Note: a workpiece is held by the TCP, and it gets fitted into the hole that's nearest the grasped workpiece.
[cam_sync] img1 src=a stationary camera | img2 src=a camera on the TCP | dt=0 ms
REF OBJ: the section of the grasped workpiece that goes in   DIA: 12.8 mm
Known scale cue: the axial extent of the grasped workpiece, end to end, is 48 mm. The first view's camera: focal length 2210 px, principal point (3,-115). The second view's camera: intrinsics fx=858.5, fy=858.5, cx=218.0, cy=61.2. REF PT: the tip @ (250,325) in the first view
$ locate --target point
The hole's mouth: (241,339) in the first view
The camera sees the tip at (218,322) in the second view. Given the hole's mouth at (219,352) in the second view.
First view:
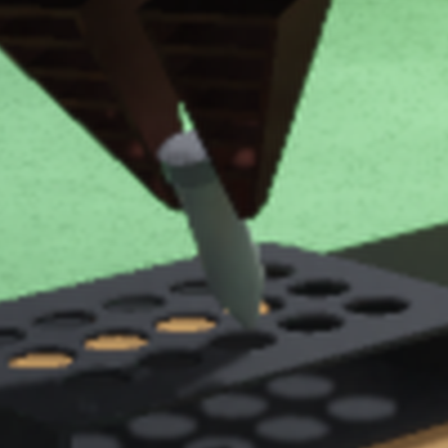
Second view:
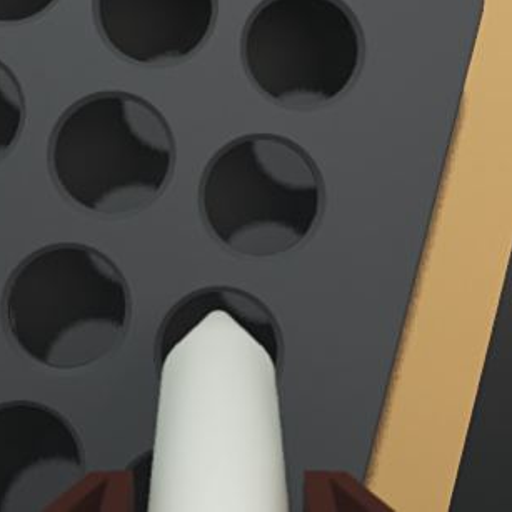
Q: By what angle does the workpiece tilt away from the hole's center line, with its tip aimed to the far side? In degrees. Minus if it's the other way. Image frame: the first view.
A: 17
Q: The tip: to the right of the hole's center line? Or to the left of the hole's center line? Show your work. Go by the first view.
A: Tip at (250,325), hole at (241,339)
Gap along the axis ≈ 2.1 mm
Pushed straight in, it lands at (251,334)
Its miss has a component of 10.4 px right
Scale that way ≈ 4.46 px/mm
Offset = 10.4 / 4.46 = 2.3 mm
=> right
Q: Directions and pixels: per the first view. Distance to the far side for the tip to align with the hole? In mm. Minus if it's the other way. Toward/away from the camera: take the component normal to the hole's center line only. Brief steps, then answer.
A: The first view: tip at (250,325), hole at (241,339)
The second view: tip at (218,322), hole at (219,352)
Let g be the gap along the axis, d the offset away from the first view's camera, and s the offset to the right in the first view
s ≈ 2.3 mm
In the first view it looks 3.0 mm out along the axis: 0.96 g + 0.29 d = 3.0
In the second view it looks -3.6 mm out along the axis: 0.23 g - 0.86 d - 0.45 s = -3.6
Solving: g = 2.1 mm, d = 3.5 mm
=> -3.5
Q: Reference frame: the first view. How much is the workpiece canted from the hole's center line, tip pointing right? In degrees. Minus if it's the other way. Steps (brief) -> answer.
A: Tip at (250,325)
30 mm back along its center line: (214,214)
If it were straight, that would be at (245,195)
The difference has a component of 31.3 px left
At about 4.5 px/mm, that's 31.3 / 4.5 = 7.0 mm
Its tail end leans asin(7.0 / 30) = 13° that way, so its tip points right
=> 13
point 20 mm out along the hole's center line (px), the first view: (237,252)
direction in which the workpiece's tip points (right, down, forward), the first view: [0.30, 0.89, 0.34]
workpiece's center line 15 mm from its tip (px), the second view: (218,399)
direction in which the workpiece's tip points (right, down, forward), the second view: [0.00, -0.27, 0.96]
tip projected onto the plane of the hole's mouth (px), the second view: (217,318)
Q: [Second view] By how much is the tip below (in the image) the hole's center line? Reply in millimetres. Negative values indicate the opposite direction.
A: -4.3
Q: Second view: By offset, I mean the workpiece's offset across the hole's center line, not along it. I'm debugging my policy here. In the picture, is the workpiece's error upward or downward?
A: Upward
